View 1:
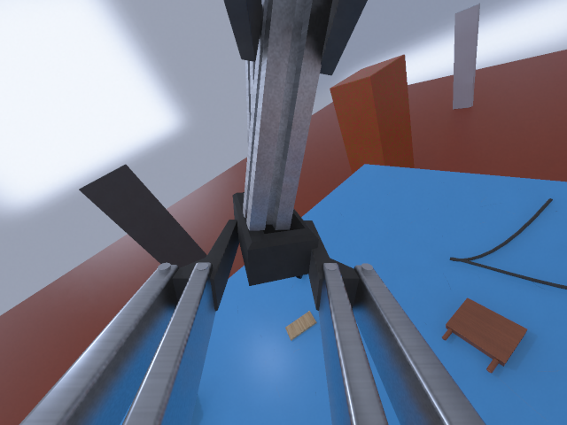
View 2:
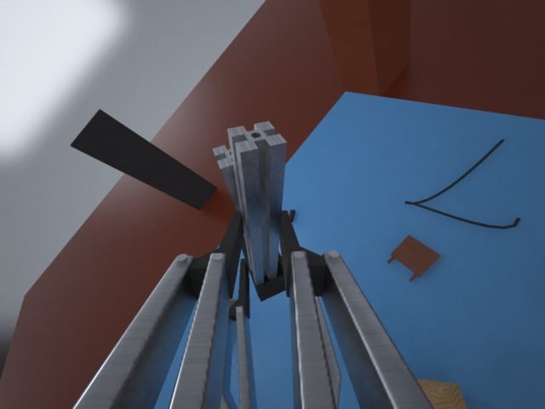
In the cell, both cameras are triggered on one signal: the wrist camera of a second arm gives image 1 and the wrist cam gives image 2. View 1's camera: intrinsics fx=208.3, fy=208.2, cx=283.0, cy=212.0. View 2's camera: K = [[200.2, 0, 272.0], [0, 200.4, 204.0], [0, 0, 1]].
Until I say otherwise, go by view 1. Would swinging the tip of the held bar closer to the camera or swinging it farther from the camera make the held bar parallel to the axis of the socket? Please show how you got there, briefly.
If it were straight, the held bar would be seen about 61° from end-on
It's seen about 63° from end-on
Its tail end leans 63 - 61 = 2° farther from the camera, so its tip points closer to the camera
=> Farther
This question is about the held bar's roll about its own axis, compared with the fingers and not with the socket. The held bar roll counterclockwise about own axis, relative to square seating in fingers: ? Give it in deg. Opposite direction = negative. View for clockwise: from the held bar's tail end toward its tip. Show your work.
Across its tip, its midline runs from (245, 220) to (283, 220)
Square in the fingers, that would run from (245, 217) to (284, 223)
So it's rolled about 21° counterclockwise
=> 21
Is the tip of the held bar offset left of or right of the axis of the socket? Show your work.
Tip at (265, 220), socket at (279, 220)
Gap along the axis ≈ 1.6 mm
Pushed straight in, it lands at (265, 223)
Its miss has a component of 14.2 px left
Scale that way ≈ 1.9 px/mm
Offset = 14.2 / 1.9 = 7.5 mm
=> Left
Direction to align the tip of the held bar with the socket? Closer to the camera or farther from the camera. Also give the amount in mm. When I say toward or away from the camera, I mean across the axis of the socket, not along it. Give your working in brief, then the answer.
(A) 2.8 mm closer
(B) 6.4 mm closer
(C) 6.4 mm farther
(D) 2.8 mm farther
View 1: tip at (265, 220), socket at (279, 220)
View 2: tip at (262, 271), socket at (270, 268)
Let g be the gap along the axis, d the offset away from view 1's camera, and s the offset to the right in view 1
s ≈ -7.5 mm
In view 1 it looks -0.2 mm out along the axis: 0.87 g + 0.49 d + 0.02 s = -0.2
In view 2 it looks -1.0 mm out along the axis: 0.36 g + 0.92 d - 0.14 s = -1.0
Solving: g = 1.5 mm, d = -2.8 mm
=> D
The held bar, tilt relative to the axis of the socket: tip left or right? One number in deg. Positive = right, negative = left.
-7
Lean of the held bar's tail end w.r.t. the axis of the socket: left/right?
Right
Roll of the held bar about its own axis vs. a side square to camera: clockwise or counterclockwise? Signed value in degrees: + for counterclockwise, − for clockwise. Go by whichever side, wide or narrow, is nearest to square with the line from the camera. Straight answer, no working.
17
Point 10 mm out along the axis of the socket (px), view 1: (279, 203)
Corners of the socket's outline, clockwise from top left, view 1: (255, 213), (291, 210), (305, 228), (264, 233)
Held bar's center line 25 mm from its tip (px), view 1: (271, 172)
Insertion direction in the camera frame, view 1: [-0.04, 0.89, 0.46]
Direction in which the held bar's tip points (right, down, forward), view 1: [-0.16, 0.90, 0.40]
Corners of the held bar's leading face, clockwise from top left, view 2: (249, 266), (268, 258), (276, 277), (256, 285)
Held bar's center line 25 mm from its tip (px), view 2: (262, 259)
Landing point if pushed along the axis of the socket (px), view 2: (262, 272)
